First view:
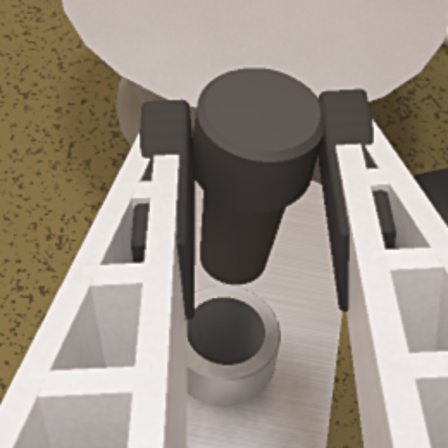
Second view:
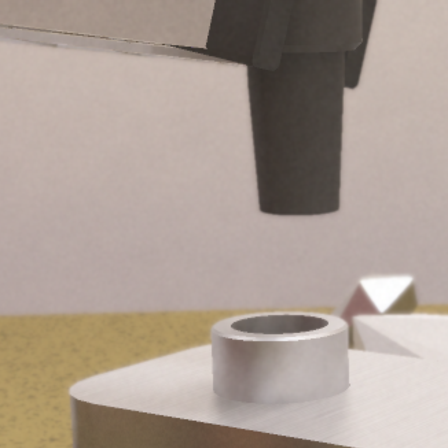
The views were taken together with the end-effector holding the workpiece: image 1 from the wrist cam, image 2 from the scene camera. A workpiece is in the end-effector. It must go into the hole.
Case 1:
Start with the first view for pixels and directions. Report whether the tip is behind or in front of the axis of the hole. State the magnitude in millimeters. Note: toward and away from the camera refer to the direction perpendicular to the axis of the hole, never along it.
3.5 mm behind
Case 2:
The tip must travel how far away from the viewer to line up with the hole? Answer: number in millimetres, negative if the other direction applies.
-3.5
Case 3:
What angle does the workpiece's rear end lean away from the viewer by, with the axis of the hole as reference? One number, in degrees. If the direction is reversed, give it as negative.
+1
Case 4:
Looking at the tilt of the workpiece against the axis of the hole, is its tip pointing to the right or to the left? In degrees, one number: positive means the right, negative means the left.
-2
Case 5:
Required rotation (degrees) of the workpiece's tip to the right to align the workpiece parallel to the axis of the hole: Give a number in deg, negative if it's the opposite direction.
+2
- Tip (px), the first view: (233, 257)
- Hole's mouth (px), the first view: (225, 330)
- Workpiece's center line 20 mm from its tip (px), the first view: (249, 175)
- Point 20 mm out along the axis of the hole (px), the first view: (235, 261)
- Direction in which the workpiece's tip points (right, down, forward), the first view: [-0.10, 0.64, 0.76]
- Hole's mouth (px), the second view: (279, 324)
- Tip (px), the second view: (299, 209)
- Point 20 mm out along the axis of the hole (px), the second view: (275, 180)
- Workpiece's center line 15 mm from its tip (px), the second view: (296, 98)
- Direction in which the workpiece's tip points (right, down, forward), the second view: [0.00, 0.97, 0.24]
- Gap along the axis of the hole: 16.2 mm
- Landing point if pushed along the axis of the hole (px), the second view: (302, 325)
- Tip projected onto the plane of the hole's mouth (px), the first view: (225, 312)
